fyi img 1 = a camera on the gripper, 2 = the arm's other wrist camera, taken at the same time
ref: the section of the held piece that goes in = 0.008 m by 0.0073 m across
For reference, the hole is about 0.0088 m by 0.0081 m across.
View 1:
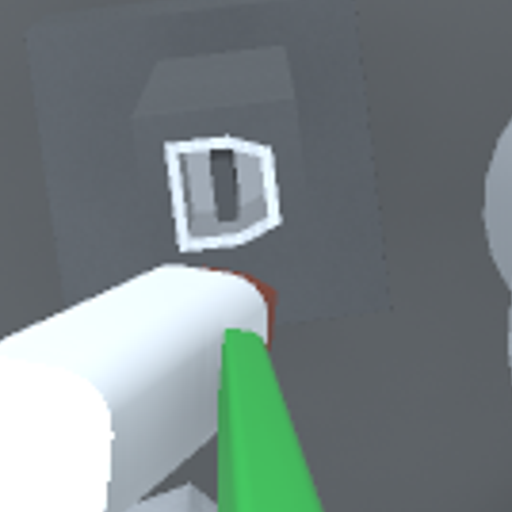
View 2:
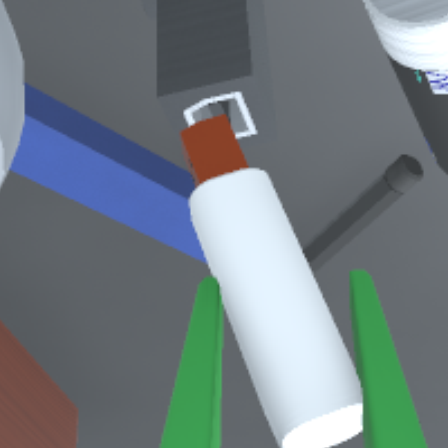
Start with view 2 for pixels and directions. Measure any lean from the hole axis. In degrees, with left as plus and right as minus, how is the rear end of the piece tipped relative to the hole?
-16°
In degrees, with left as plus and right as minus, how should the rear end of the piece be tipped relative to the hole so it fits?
+16°
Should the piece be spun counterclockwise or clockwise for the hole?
Counterclockwise
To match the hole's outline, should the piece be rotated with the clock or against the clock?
against
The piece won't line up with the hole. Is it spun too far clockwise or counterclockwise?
It's spun 13° too far clockwise.
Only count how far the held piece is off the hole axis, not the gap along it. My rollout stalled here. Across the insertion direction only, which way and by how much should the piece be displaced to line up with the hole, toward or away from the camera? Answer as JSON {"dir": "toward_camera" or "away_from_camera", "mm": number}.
{"dir": "away_from_camera", "mm": 9}
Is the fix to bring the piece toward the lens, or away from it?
Away from the lens, 9 mm.
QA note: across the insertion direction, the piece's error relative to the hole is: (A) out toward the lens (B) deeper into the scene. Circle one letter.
A
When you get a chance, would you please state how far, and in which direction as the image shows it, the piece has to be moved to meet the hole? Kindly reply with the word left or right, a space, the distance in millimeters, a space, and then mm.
right 3 mm
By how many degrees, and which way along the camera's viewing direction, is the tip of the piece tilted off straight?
3° toward the camera
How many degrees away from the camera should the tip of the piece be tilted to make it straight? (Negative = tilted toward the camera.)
3°
